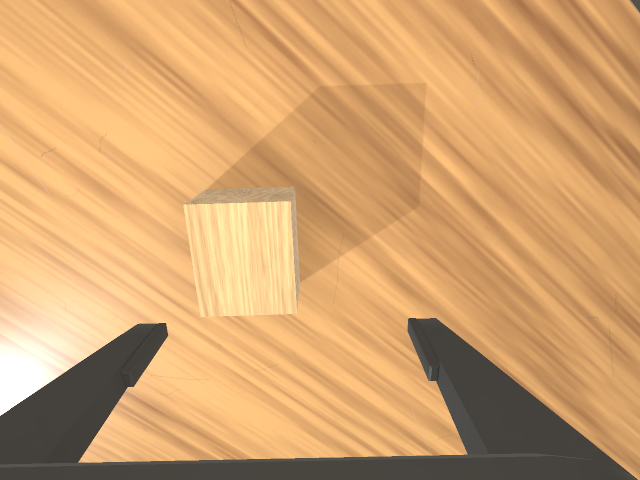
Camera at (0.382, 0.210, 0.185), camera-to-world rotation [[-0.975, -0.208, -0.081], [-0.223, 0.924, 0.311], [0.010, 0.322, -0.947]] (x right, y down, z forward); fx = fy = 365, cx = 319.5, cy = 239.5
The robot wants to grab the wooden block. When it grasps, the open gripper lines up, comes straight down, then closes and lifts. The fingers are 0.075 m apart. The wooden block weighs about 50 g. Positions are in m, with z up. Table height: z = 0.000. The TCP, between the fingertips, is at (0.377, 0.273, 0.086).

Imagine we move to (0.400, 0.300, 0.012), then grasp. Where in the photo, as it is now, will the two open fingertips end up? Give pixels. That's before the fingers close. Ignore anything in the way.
(172, 285) and (315, 282)

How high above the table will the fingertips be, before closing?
0.012 m

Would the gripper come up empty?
No.

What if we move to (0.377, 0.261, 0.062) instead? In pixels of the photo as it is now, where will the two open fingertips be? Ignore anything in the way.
(195, 263) and (402, 260)

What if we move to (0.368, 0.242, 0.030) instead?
(244, 199) and (418, 196)

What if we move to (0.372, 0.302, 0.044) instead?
(209, 333) and (377, 330)

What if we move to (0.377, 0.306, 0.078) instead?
(168, 392) and (375, 388)

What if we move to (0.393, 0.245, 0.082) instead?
(124, 230) and (379, 225)

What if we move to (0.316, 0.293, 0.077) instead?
(339, 391) and (543, 387)

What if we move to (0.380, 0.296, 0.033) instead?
(200, 305) and (360, 302)
